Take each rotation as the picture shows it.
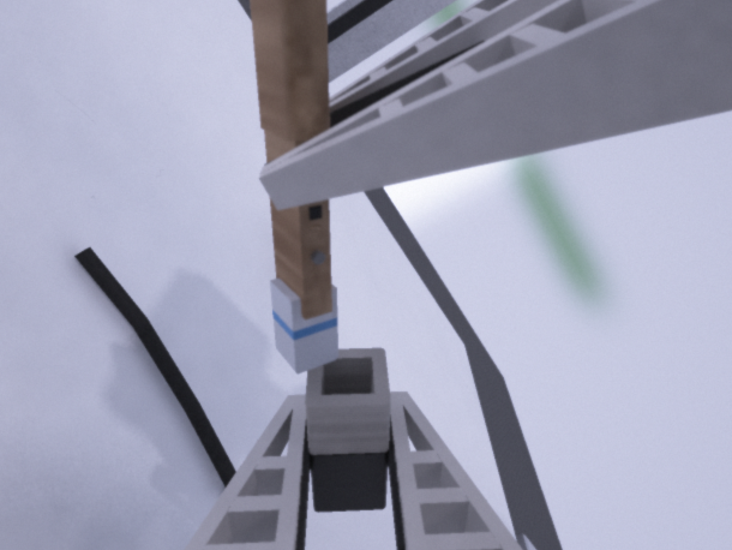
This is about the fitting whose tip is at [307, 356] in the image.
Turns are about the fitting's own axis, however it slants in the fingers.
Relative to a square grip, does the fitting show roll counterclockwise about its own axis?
Yes
